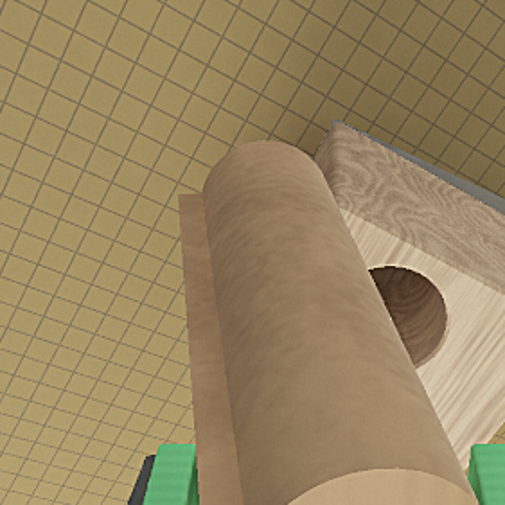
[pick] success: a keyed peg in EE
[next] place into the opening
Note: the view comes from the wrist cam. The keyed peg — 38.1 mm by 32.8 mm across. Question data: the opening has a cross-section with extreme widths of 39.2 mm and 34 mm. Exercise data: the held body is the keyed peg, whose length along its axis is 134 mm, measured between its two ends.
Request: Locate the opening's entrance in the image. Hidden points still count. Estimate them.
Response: (388, 322)
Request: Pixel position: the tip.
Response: (265, 205)
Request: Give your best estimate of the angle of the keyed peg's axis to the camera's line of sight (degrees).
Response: 21°
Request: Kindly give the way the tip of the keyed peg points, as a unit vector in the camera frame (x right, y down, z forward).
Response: [-0.17, -0.56, 0.81]
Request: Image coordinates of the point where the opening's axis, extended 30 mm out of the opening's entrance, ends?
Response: (393, 378)
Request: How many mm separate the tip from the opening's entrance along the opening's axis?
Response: 8 mm
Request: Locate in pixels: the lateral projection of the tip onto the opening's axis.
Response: (389, 336)
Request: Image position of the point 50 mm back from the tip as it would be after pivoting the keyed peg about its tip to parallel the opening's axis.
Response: (251, 296)
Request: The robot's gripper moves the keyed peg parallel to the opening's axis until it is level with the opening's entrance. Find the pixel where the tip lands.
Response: (267, 194)
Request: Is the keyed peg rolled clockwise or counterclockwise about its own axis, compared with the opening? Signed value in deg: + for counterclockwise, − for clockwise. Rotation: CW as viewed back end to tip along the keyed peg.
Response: 29
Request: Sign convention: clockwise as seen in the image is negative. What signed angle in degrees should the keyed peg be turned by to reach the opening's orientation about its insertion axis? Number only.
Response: -29
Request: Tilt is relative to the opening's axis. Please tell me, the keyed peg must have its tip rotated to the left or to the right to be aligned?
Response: To the right.
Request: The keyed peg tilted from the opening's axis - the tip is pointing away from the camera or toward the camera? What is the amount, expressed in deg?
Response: Away, 1°
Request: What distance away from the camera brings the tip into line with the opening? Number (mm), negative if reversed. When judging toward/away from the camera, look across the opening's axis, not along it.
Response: 38
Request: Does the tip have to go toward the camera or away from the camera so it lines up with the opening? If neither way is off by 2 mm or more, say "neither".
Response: Away
